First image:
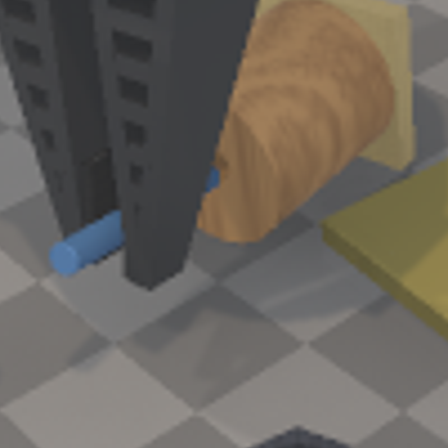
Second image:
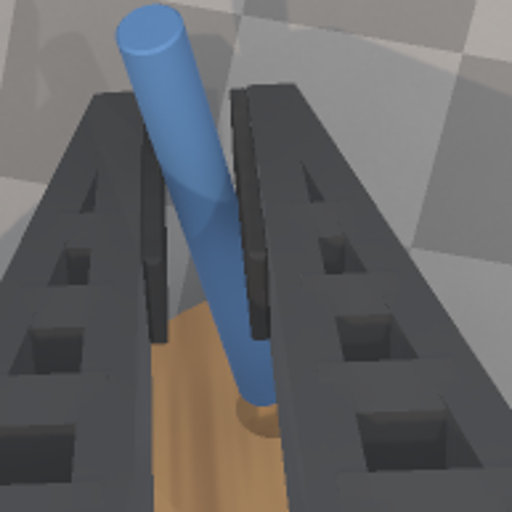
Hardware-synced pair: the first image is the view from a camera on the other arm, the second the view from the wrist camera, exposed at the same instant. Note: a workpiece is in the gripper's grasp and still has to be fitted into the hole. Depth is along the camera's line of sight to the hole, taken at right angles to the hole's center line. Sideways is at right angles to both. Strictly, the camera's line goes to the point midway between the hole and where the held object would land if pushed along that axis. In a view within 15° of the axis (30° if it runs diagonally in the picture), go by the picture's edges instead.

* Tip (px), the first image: [207, 175]
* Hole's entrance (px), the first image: [214, 164]
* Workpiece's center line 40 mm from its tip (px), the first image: [85, 247]
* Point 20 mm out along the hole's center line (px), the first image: [140, 223]
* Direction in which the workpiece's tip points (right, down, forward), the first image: [0.34, -0.18, 0.92]
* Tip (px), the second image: [264, 380]
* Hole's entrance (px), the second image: [271, 409]
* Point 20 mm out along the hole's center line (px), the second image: [267, 222]
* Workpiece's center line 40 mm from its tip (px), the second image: [168, 86]
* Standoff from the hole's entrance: 2.8 mm
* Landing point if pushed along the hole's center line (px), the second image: [264, 405]
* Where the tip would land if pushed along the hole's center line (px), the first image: [217, 167]
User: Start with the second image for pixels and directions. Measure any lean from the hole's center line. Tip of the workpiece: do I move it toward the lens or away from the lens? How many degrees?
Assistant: Toward the lens, 19°
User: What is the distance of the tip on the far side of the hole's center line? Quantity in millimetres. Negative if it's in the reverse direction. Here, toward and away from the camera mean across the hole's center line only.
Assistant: 0.4
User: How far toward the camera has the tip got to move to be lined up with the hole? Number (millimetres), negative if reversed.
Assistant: 0.4
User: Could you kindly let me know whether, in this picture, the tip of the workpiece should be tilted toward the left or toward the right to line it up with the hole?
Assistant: The tip should be tilted toward the left.
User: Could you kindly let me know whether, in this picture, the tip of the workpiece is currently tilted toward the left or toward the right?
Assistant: The tip is tilted toward the right.
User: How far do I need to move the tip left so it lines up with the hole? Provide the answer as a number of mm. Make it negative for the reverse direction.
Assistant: -0.7
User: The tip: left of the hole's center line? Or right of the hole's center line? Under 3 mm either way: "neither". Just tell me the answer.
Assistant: neither
